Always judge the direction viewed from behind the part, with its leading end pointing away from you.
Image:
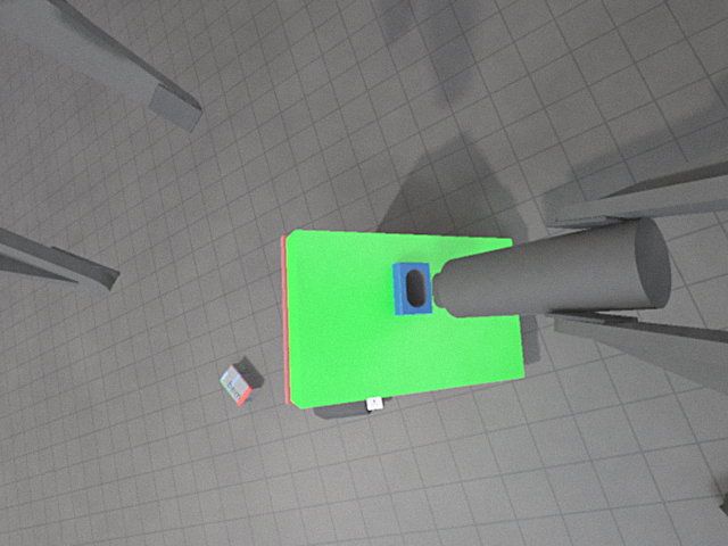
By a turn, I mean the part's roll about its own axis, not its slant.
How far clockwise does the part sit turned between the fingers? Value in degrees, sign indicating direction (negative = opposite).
1

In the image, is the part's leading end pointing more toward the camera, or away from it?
away

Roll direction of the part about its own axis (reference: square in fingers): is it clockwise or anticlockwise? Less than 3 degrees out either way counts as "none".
none
